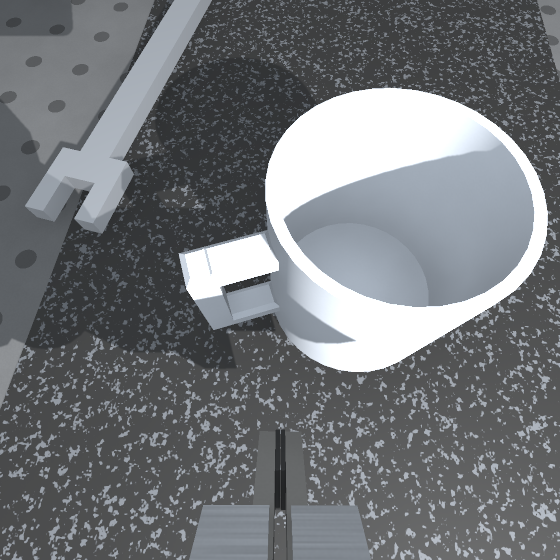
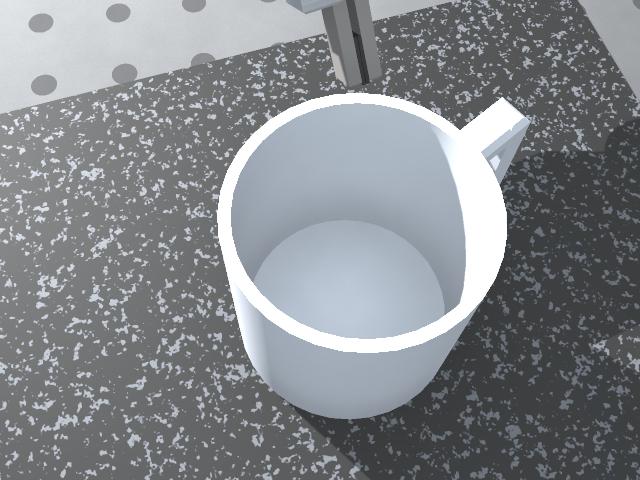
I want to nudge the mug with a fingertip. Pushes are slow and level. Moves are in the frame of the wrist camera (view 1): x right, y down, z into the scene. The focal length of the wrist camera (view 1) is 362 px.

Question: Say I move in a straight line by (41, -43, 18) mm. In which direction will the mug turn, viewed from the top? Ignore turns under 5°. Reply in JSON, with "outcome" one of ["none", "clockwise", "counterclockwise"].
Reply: {"outcome": "counterclockwise"}

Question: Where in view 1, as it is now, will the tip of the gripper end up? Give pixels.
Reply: (392, 306)

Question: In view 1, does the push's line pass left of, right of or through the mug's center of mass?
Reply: Right of it
